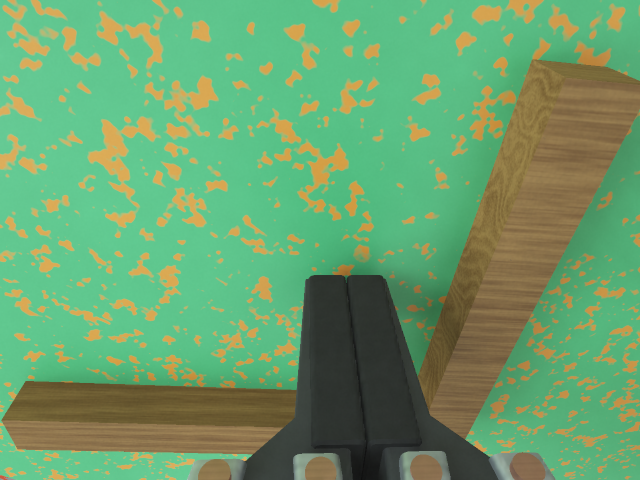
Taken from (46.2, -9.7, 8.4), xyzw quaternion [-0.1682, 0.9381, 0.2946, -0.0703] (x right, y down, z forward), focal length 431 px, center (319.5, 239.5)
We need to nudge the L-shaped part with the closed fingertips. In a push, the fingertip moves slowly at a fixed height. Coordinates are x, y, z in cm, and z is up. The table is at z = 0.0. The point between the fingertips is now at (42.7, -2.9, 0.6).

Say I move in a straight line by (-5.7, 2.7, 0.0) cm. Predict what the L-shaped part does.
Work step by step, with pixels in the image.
The push goes from (343, 309) to (478, 411).
In the image, it goes mostly right.
The center of mass is at (340, 371).
The push's line passes above the center of mass.
Pushing right, above the center of mass, turns it clockwise.
Answer: It slides, and turns clockwise by about 15° (seen from above).
